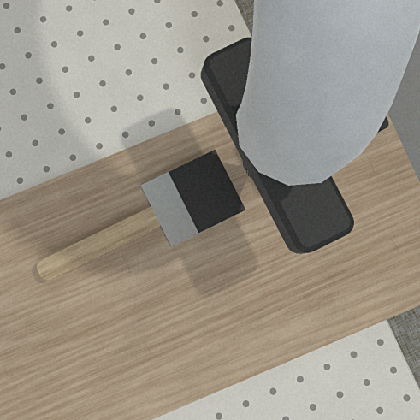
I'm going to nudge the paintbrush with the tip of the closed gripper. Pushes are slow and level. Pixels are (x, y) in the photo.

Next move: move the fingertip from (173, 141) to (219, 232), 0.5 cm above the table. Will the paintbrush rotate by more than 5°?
Yes

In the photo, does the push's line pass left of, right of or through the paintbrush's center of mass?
Right of it
